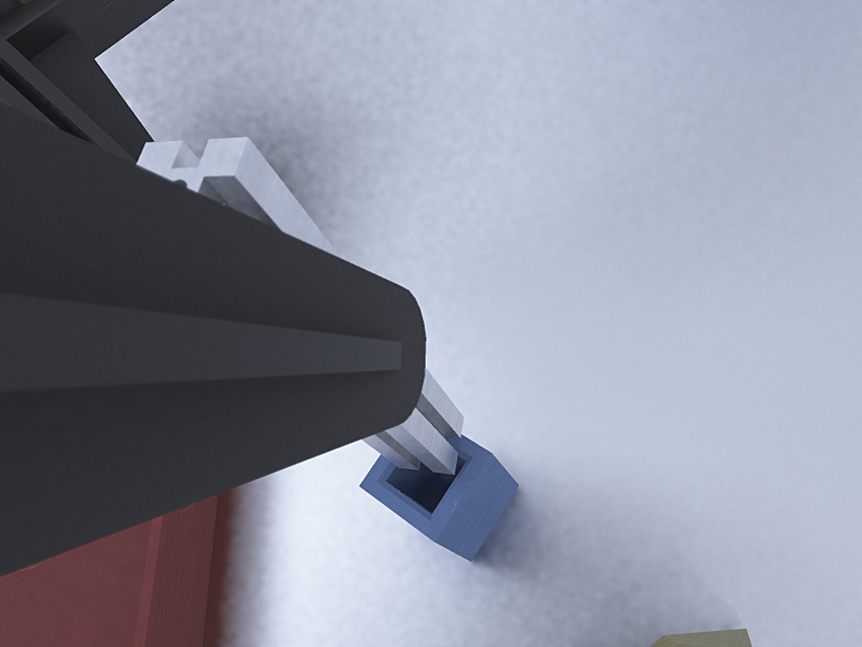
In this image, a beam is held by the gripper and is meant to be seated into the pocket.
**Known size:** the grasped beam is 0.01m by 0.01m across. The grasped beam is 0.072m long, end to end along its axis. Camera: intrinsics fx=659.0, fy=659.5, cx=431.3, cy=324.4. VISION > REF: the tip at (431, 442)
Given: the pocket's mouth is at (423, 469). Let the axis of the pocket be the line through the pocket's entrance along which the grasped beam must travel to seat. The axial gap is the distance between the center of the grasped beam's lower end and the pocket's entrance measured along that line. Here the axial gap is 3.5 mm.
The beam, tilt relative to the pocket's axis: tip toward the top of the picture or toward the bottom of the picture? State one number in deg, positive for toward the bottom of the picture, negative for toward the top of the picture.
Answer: -1
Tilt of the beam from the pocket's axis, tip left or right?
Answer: Left
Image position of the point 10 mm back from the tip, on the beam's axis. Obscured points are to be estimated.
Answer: (414, 425)
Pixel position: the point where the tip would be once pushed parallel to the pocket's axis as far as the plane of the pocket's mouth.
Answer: (437, 448)
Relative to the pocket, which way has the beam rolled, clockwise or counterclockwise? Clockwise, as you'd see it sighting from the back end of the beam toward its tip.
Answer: Counterclockwise
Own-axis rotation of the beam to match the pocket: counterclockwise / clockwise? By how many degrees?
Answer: 25 degrees clockwise
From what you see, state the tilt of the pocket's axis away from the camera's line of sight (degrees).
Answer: 24
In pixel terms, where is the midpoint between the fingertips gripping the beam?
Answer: (363, 354)
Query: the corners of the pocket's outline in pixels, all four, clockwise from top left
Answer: (417, 429), (464, 459), (430, 513), (383, 479)
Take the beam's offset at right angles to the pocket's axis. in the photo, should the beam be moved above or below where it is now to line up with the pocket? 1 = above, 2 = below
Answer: 2
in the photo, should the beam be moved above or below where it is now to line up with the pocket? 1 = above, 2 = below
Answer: 2
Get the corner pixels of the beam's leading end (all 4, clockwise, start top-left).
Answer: (410, 412), (464, 417), (454, 474), (398, 467)
